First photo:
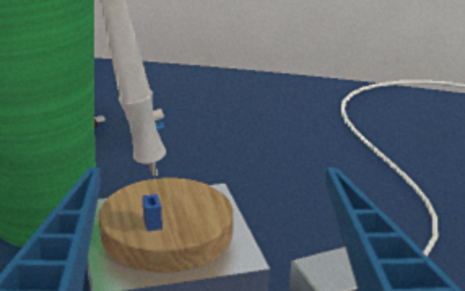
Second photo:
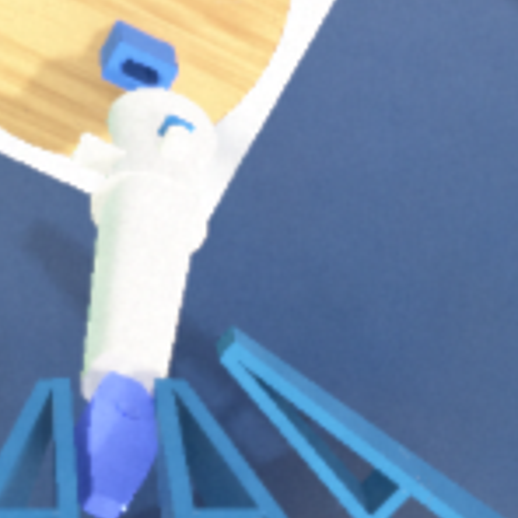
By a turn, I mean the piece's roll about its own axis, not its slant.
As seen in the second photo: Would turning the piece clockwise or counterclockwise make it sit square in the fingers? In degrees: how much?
25° counterclockwise
